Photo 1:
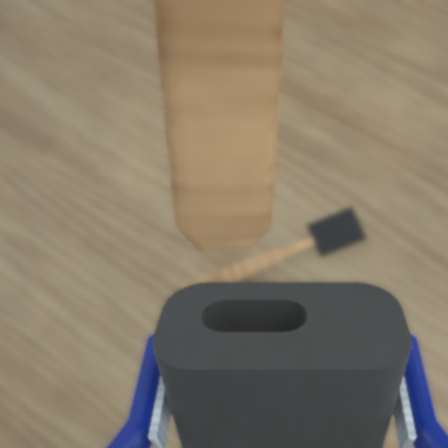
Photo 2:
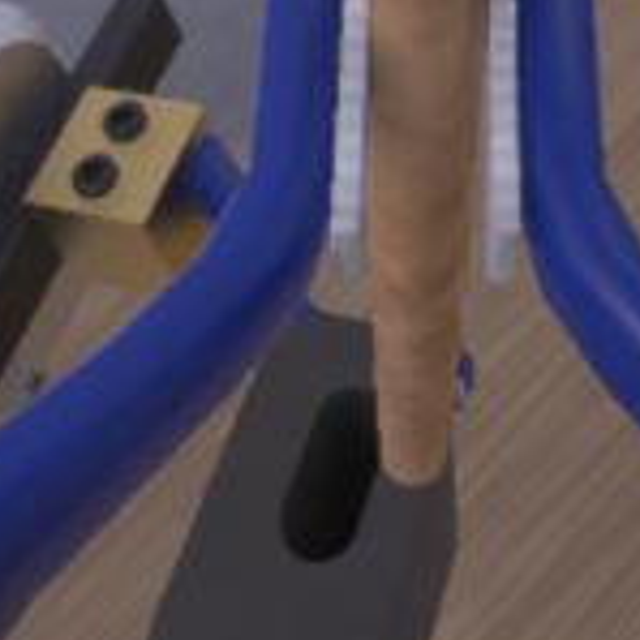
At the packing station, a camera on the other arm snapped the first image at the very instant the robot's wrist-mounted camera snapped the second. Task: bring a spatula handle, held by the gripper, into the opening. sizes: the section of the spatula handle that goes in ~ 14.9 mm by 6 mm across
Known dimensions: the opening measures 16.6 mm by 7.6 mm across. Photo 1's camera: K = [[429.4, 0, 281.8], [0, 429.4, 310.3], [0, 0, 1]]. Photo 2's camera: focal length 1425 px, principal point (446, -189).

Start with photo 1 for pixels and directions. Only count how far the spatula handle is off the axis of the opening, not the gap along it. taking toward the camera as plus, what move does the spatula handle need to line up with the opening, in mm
+8 mm

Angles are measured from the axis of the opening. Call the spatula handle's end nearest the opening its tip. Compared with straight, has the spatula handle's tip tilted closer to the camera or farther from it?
Closer to the camera.

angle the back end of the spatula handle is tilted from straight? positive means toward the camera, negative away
-3°

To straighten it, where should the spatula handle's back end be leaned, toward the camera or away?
It should be leaned toward the camera.

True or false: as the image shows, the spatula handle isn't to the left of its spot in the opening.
False

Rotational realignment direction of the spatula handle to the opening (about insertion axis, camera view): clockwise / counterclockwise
clockwise

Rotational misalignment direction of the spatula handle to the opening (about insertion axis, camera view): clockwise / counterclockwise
counterclockwise

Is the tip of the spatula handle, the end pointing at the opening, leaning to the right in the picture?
No

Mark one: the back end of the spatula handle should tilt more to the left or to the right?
left
